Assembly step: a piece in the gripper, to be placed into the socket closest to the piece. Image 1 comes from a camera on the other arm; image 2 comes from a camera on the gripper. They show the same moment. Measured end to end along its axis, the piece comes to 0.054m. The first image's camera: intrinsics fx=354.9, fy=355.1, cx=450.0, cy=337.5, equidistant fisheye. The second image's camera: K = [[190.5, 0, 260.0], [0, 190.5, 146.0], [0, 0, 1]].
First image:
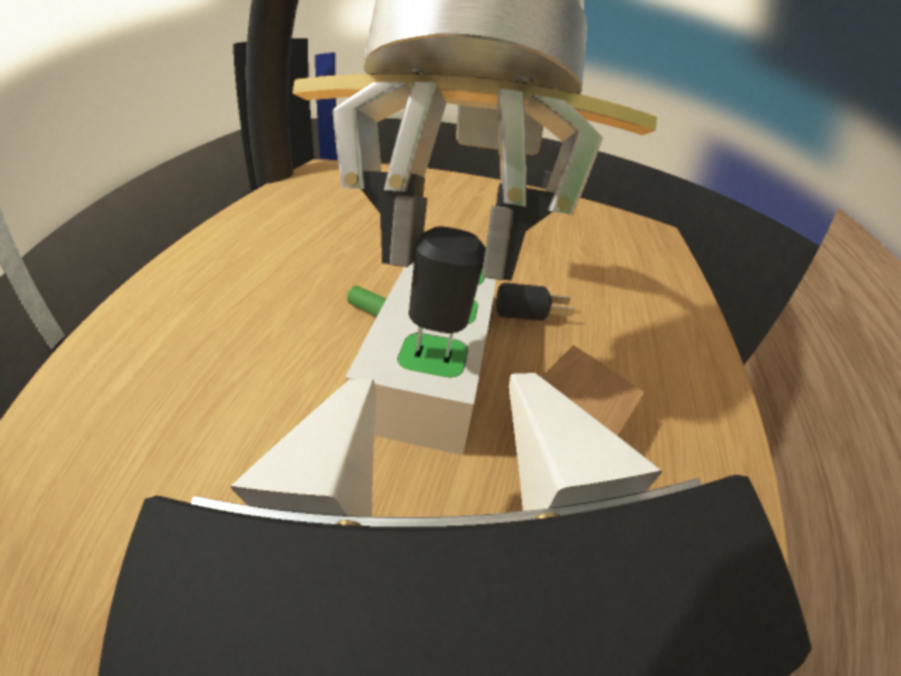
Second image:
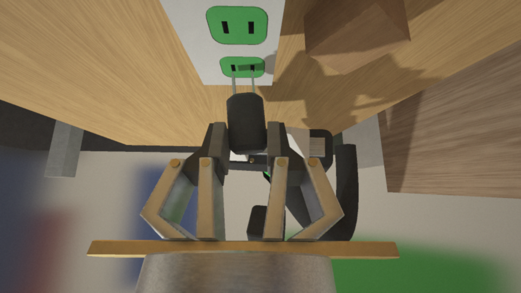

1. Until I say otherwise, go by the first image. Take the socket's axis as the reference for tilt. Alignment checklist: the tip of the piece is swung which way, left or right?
left
